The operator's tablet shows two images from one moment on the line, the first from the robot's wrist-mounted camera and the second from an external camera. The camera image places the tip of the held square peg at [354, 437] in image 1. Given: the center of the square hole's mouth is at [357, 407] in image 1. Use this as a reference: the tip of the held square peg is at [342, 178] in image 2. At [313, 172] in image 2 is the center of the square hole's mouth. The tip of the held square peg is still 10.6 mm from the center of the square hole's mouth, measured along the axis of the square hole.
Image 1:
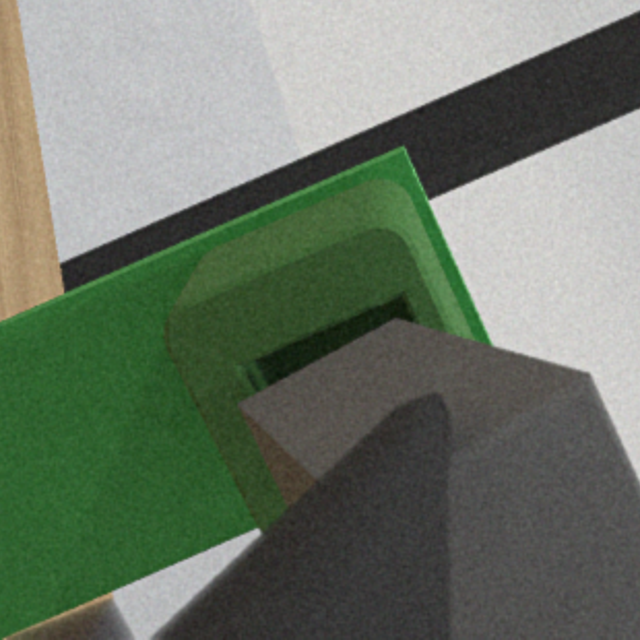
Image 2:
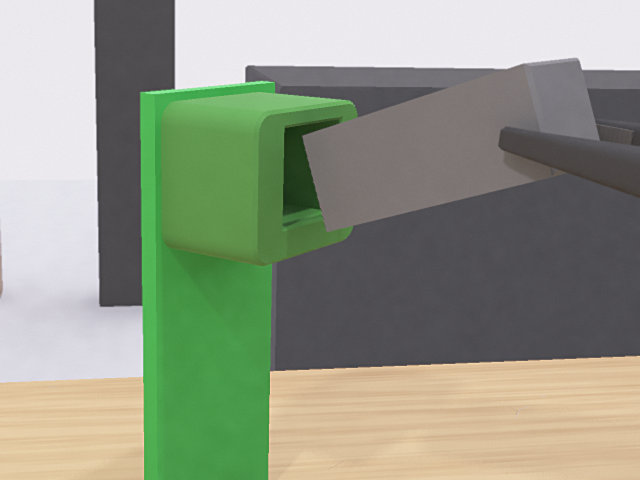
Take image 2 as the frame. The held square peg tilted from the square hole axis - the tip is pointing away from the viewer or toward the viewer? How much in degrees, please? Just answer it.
Away, 9.8 degrees
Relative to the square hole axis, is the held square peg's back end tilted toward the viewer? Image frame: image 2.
Yes
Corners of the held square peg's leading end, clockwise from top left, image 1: [245, 405], [390, 326], [457, 467], [316, 551]
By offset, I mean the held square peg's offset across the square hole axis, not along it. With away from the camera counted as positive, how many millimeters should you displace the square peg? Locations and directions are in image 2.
-1.1 mm
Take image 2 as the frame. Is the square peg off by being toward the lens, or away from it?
Away from the lens, 1.1 mm.
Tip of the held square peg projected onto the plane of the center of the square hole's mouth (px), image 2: [315, 174]
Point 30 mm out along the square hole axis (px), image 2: [393, 183]
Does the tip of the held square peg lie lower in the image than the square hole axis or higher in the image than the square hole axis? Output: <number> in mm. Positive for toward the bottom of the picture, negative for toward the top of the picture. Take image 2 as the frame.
0.5
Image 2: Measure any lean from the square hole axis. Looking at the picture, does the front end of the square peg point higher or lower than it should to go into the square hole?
lower
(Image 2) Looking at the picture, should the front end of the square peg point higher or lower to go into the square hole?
higher
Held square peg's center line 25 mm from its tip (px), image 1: [393, 465]
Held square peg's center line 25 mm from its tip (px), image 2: [403, 160]
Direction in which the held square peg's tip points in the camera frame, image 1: [-0.35, 0.06, 0.94]
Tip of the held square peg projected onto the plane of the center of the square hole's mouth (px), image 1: [356, 413]
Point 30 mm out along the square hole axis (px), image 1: [352, 481]
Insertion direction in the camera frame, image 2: [-0.83, -0.15, 0.54]
